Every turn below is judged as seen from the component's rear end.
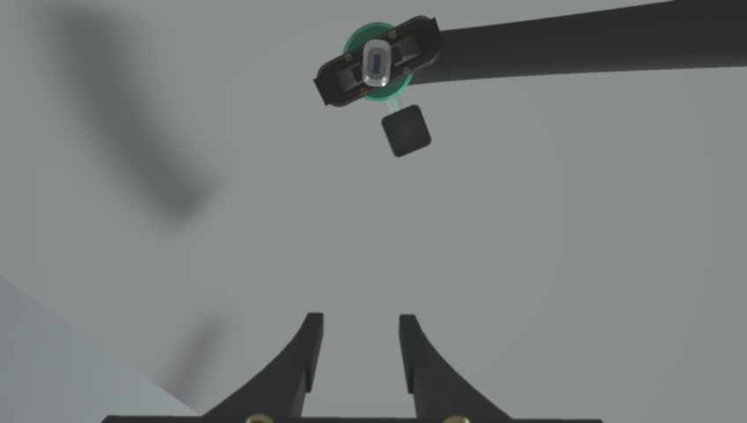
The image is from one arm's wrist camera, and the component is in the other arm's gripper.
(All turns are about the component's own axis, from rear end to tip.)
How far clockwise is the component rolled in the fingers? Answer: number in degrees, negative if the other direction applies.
-29
